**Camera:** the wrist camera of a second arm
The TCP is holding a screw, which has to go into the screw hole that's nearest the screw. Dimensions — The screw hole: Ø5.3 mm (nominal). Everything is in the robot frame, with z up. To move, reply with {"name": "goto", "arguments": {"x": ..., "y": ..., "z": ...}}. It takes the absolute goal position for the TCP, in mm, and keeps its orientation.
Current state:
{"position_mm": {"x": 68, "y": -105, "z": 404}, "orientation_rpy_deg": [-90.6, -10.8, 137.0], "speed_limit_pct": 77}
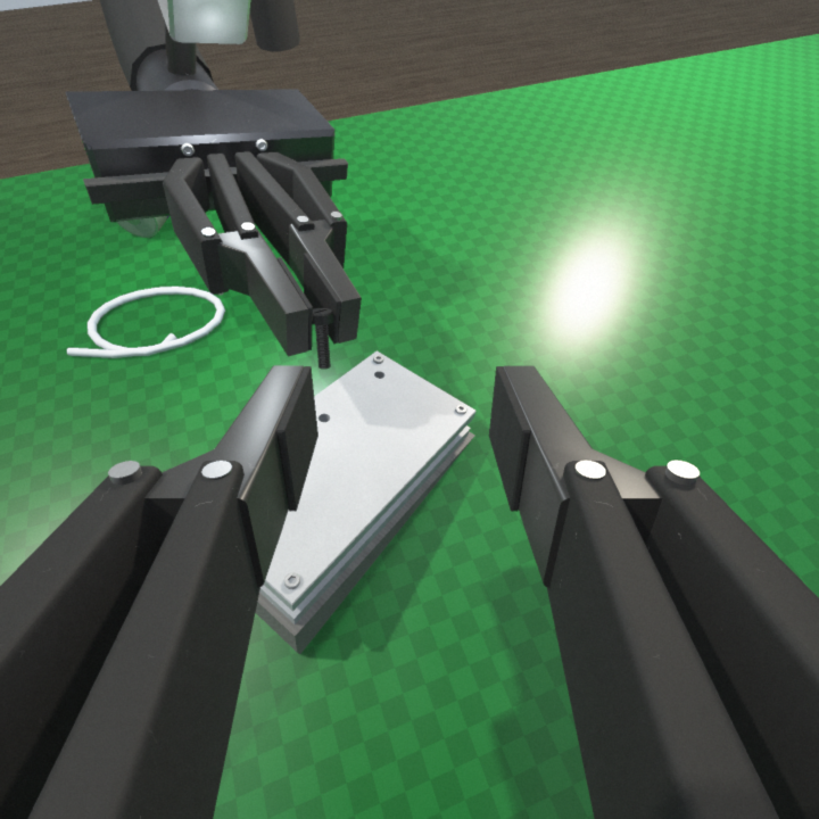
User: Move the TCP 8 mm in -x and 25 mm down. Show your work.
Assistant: Now at {"x": 68, "y": -105, "z": 404}
Move by {"x": -8, "y": 0, "z": -25}
x: 68 - 8 = 60
y: -105 + 0 = -105
z: 404 - 25 = 379
Answer: {"name": "goto", "arguments": {"x": 60, "y": -105, "z": 379}}
